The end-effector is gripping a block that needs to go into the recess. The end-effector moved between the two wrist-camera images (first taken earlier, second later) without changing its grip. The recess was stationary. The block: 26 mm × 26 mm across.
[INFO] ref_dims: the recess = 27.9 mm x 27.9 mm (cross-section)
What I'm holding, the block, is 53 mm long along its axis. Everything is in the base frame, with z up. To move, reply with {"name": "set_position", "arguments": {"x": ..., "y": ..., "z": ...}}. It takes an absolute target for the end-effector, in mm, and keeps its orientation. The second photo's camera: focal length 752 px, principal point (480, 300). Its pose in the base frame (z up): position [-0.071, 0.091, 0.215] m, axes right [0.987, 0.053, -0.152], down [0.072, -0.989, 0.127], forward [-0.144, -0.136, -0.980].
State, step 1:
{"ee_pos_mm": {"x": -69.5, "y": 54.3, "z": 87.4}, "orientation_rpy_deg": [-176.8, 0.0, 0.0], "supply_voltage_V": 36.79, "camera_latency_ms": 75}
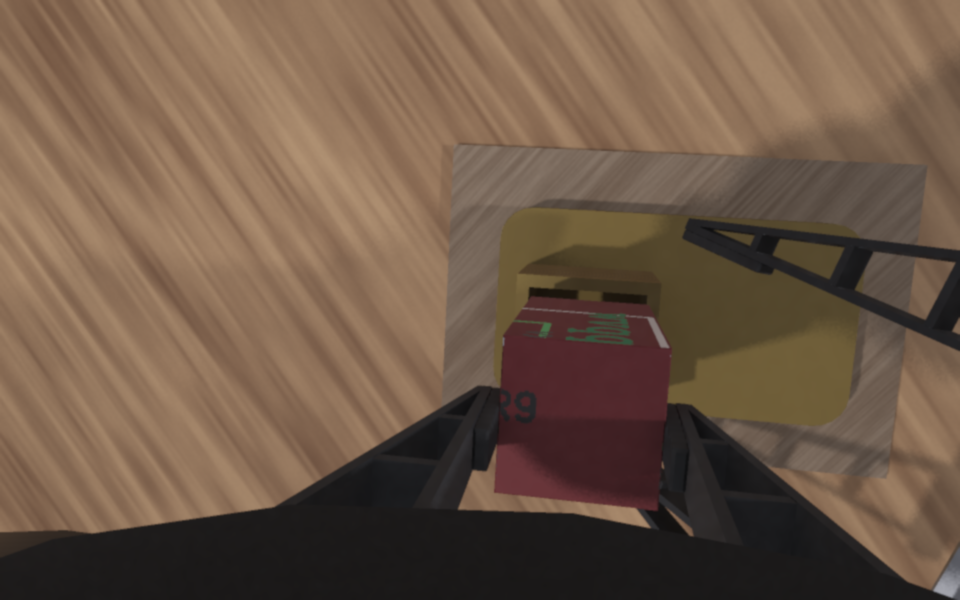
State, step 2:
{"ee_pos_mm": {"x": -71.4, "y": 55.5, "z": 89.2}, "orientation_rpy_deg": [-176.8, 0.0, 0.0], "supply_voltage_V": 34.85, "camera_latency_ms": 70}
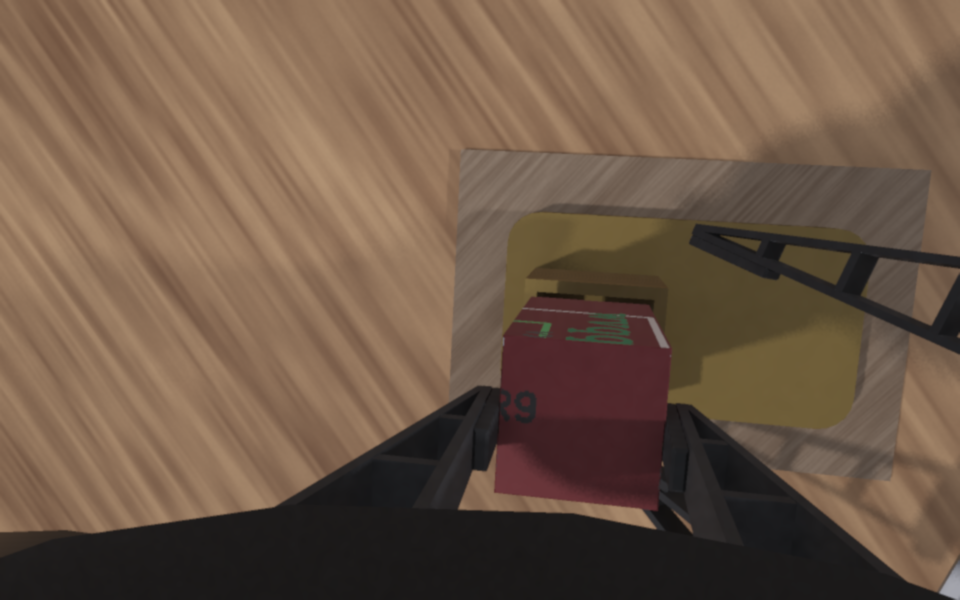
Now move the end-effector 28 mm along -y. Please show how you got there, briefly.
Now at {"x": -71.4, "y": 55.5, "z": 89.2}
Move by {"x": 0.0, "y": -28.0, "z": 0.0}
x: -71.4 + 0.0 = -71.4
y: 55.5 - 28.0 = 27.5
z: 89.2 + 0.0 = 89.2
=> {"name": "set_position", "arguments": {"x": -71.4, "y": 27.5, "z": 89.2}}
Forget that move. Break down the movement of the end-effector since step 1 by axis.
{"x": -1.9, "y": 1.2, "z": 1.8}
